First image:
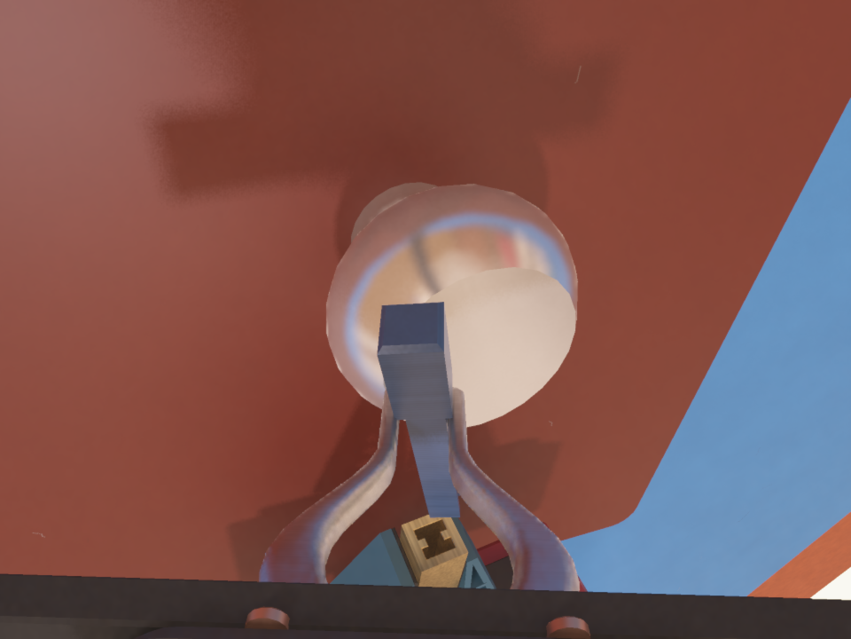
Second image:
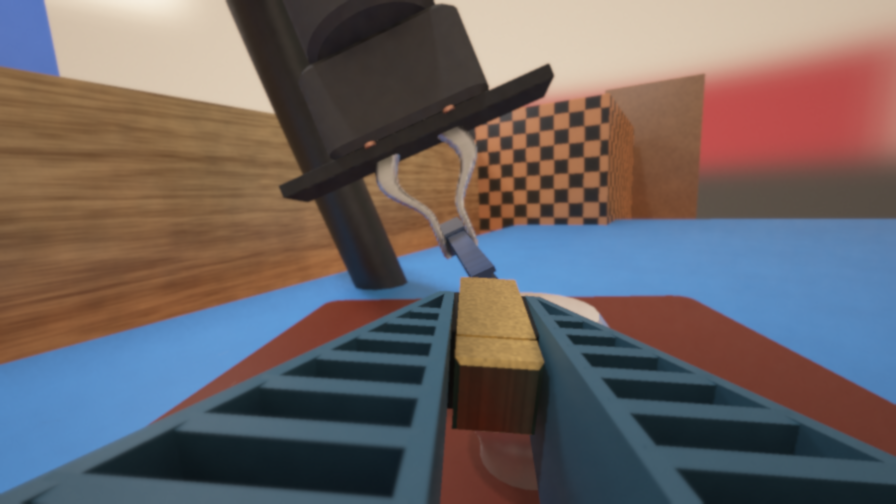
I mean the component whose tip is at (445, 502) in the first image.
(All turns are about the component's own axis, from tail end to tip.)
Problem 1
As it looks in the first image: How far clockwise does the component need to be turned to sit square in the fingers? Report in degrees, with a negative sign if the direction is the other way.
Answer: 0
